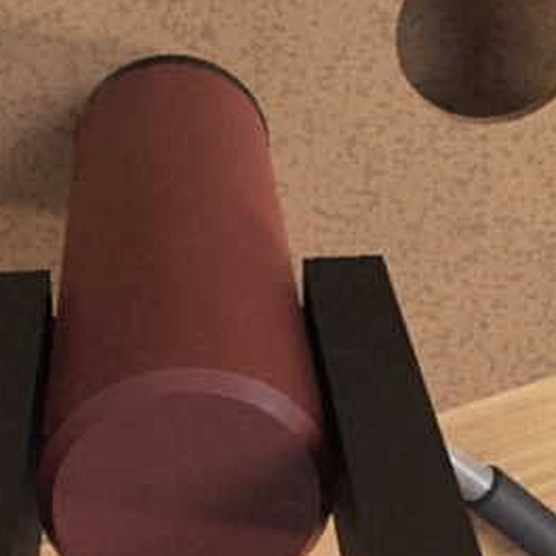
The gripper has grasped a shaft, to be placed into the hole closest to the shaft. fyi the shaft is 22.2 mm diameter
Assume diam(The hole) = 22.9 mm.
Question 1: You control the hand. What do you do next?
It's lined up and straight, so slide it straight in.
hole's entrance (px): (171, 147)
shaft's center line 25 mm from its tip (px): (176, 249)
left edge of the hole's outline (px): (73, 151)
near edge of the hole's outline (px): (167, 54)
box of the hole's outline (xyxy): [73, 54, 268, 235]
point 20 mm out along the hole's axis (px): (174, 223)
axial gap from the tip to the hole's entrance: 1.1 mm
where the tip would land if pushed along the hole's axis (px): (171, 147)
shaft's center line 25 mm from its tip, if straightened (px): (176, 249)
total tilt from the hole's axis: 0 degrees
